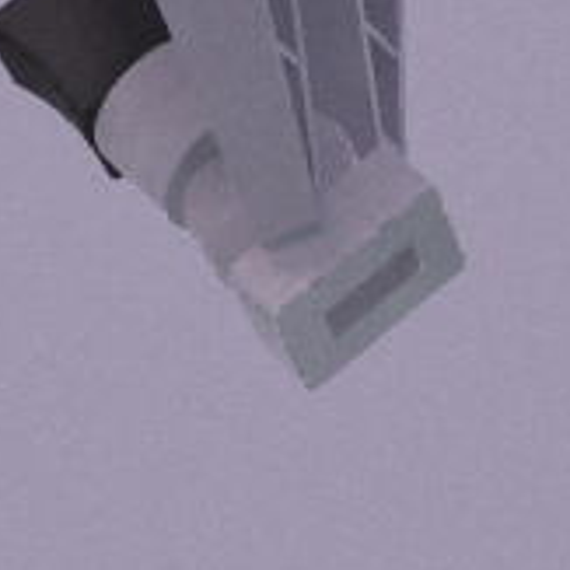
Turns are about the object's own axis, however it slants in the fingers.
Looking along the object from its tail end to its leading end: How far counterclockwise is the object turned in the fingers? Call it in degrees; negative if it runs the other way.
16.4
